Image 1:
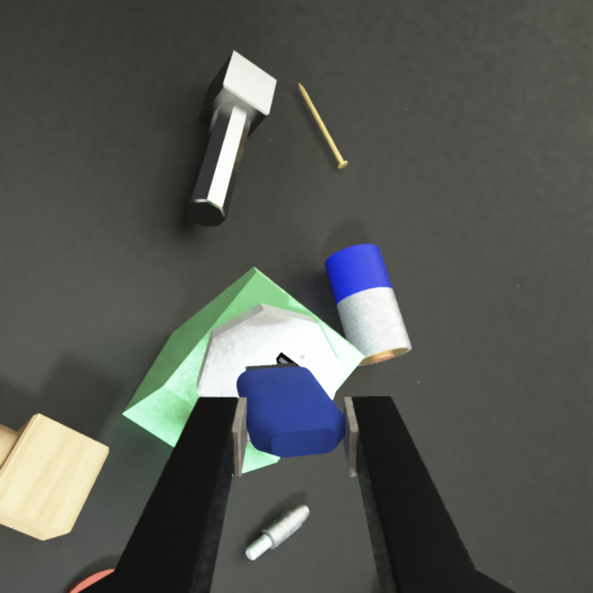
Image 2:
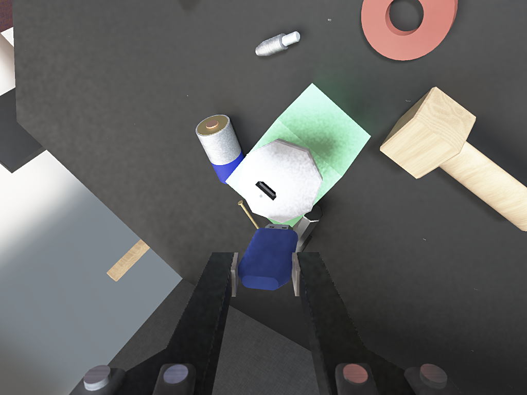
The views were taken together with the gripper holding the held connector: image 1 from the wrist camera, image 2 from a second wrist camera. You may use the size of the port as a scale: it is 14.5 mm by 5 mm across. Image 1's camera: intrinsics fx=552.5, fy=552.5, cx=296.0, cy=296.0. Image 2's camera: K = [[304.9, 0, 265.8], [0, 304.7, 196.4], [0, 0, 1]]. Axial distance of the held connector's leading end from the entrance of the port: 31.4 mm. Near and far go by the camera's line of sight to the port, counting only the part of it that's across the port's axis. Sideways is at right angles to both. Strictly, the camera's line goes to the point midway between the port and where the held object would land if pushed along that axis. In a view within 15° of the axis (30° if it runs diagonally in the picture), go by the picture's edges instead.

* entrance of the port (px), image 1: (292, 368)
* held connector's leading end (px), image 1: (270, 371)
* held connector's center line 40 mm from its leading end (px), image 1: (297, 428)
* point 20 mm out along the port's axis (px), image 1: (304, 391)
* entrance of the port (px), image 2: (266, 189)
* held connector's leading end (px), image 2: (279, 228)
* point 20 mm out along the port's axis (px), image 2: (259, 199)
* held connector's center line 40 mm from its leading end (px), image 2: (263, 271)
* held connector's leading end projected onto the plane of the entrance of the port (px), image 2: (286, 208)
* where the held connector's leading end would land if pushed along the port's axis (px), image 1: (256, 339)
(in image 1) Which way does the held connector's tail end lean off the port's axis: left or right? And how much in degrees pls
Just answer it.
right, 1.2°
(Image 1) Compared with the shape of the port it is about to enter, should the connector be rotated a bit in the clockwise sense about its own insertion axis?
Yes
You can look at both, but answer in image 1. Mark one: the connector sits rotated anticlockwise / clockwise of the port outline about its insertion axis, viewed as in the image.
anticlockwise
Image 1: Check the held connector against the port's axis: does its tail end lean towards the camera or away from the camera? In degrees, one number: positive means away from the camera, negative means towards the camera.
-2.7
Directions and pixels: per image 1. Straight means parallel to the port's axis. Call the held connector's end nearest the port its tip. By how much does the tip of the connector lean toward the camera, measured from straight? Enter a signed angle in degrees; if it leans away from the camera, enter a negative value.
-2.7°
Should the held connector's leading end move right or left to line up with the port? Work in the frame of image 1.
right
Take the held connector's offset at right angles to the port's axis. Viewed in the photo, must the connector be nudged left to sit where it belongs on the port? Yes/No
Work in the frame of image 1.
No
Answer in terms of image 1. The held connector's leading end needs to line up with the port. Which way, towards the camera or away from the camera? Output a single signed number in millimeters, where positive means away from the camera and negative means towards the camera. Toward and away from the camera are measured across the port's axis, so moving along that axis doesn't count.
15.2
